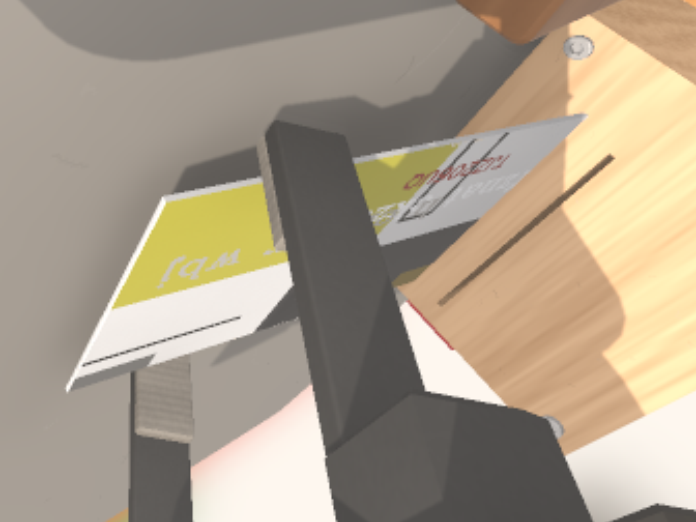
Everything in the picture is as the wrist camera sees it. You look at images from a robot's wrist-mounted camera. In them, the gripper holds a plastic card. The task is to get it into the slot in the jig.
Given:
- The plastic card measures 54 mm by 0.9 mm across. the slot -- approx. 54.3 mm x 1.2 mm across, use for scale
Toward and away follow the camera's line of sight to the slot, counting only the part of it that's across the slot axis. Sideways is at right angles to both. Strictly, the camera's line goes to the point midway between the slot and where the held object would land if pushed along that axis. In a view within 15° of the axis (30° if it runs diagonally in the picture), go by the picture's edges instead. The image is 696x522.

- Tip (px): [488, 207]
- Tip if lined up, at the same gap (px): [488, 257]
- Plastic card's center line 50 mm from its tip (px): [295, 260]
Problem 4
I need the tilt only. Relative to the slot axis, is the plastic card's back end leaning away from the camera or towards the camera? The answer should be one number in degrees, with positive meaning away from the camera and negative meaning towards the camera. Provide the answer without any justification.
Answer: 1.6
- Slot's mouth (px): [514, 239]
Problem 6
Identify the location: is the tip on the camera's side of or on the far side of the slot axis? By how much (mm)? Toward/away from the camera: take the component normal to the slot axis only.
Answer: Camera's side, 7.5 mm
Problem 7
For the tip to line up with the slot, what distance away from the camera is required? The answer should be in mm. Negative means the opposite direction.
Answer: 7.5
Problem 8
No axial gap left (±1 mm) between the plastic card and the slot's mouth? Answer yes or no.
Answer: No
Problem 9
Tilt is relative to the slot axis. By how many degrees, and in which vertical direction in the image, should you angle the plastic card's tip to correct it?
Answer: 9.0° up
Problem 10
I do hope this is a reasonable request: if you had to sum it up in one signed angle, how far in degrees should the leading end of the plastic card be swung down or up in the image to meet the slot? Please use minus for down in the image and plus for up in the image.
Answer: +9.0°
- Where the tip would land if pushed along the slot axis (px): [515, 192]
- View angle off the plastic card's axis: 36.6°
